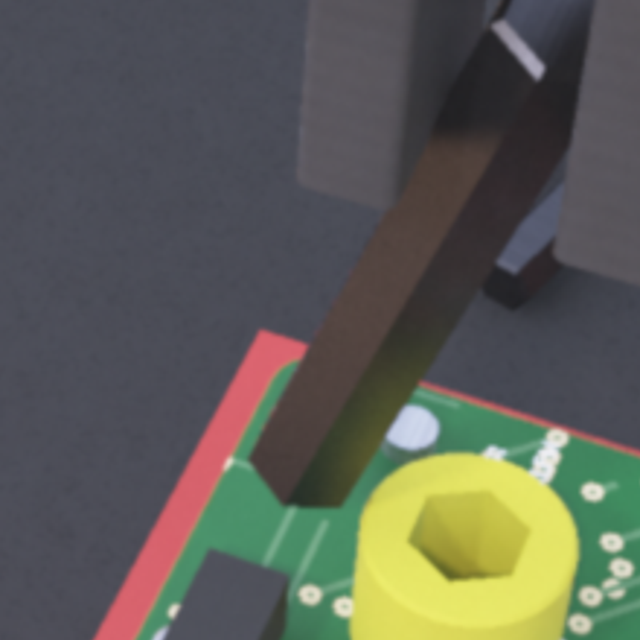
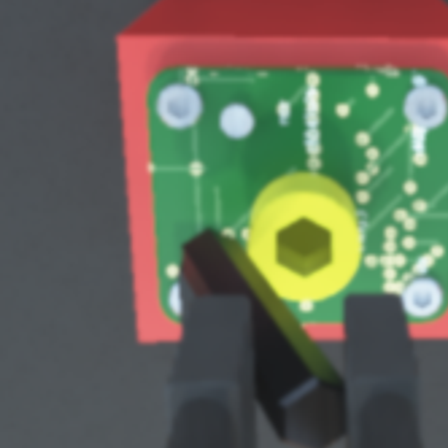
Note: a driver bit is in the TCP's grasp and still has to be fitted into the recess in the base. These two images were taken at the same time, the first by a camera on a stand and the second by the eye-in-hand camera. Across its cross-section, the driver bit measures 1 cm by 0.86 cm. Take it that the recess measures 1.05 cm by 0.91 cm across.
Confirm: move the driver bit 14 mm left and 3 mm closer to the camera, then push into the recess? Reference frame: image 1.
Not yet. That move goes the wrong way. Tilt the driver bit's back end 15.1 degrees left and 6.4 degrees farther from the camera, pivoting on its leading end. Shift the driver bit 14 mm right and 3 mm closer to the camera. Then slide it straight in.
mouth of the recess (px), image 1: (469, 535)
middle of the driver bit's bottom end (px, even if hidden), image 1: (302, 465)
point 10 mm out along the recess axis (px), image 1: (481, 457)
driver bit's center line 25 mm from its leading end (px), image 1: (400, 299)
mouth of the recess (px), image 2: (304, 247)
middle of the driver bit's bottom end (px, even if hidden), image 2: (209, 256)
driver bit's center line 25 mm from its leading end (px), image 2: (248, 314)
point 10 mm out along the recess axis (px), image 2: (304, 266)
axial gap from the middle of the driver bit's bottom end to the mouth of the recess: 2 mm
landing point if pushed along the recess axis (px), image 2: (210, 251)
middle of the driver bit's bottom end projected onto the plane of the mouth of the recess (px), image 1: (300, 484)
